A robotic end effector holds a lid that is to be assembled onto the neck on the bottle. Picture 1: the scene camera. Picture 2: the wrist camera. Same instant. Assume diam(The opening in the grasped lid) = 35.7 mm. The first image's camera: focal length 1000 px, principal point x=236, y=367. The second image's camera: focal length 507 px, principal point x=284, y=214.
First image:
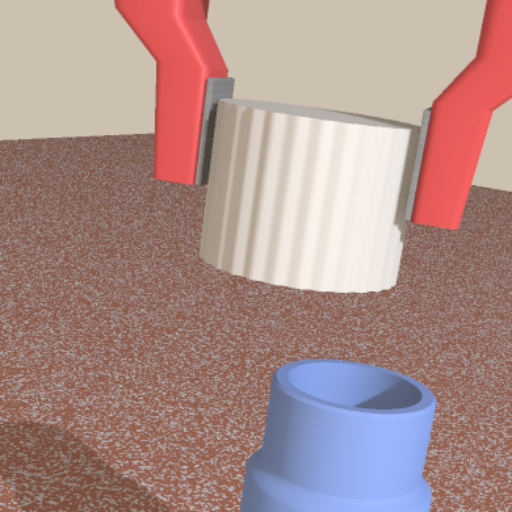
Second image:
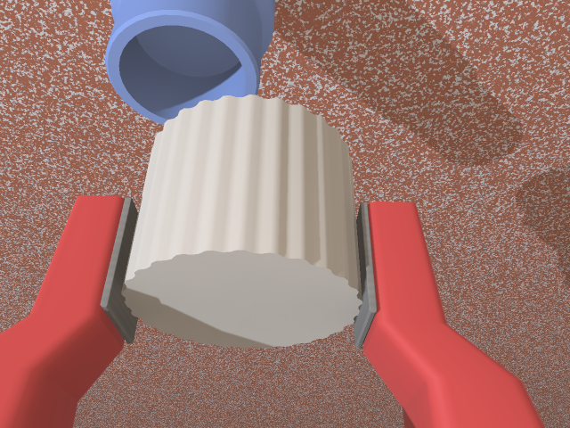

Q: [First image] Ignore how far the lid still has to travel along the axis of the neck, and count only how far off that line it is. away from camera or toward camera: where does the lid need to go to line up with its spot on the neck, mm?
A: toward camera, 6.8 mm

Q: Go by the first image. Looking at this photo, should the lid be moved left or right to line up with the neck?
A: It should be moved right.

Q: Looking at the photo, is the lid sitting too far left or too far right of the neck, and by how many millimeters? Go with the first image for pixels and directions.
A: Too far left, 15.4 mm
